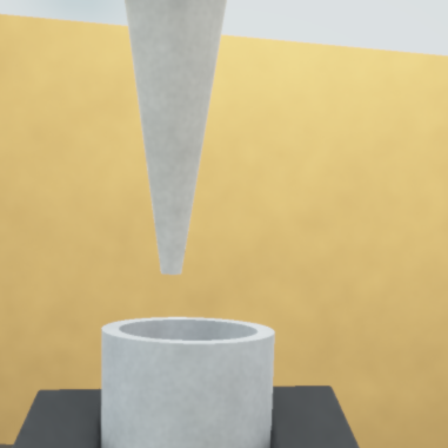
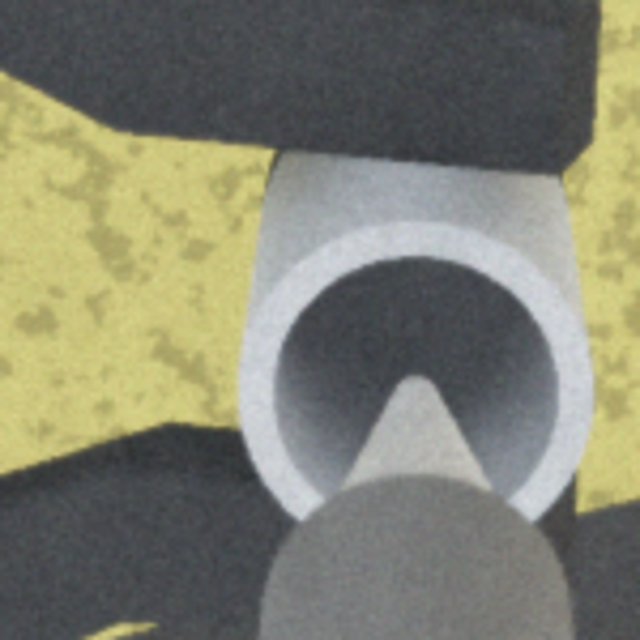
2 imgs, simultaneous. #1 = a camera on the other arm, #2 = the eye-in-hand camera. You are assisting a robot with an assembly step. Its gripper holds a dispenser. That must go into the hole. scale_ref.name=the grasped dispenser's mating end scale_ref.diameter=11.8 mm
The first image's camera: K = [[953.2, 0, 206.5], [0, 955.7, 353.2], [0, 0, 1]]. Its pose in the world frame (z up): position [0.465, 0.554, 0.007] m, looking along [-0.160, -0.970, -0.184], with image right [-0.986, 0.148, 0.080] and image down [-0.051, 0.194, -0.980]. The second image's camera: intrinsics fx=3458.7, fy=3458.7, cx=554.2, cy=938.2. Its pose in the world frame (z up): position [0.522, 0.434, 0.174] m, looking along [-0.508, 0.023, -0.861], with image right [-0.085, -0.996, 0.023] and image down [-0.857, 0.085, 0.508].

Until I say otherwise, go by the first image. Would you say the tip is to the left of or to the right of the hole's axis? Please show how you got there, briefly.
Tip at [171, 273], hole at [188, 329]
Gap along the axis ≈ 6.5 mm
Pushed straight in, it lands at [170, 329]
Its miss has a component of 18.1 px left
Scale that way ≈ 8.5 px/mm
Offset = 18.1 / 8.5 = 2.1 mm
=> left
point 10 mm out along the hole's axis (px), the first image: [190, 243]
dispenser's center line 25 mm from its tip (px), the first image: [174, 49]
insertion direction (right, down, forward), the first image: [-0.02, 0.98, 0.17]
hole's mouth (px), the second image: [416, 396]
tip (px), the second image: [416, 397]
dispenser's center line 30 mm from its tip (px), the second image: [416, 599]
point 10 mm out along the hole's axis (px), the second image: [416, 455]
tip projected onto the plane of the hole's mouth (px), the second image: [415, 360]
